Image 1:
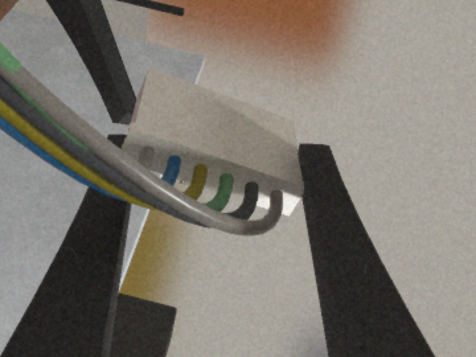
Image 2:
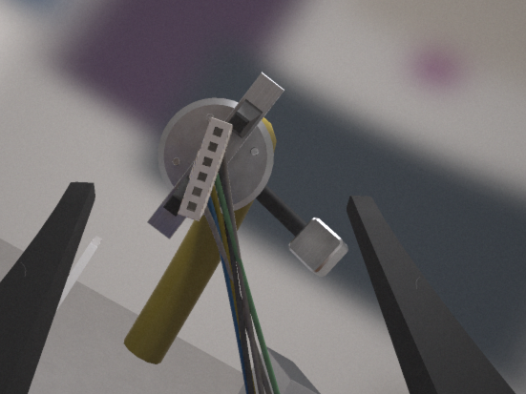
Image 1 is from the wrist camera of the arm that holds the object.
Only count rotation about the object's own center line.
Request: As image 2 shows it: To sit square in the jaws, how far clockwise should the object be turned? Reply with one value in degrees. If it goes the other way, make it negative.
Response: 18
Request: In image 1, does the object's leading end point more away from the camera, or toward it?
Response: Away
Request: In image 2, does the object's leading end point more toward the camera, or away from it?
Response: Toward
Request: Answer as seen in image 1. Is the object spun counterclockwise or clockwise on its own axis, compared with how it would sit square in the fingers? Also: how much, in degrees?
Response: Clockwise, 18°
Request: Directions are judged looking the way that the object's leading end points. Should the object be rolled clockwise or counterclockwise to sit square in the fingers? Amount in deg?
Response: Counterclockwise, 18°
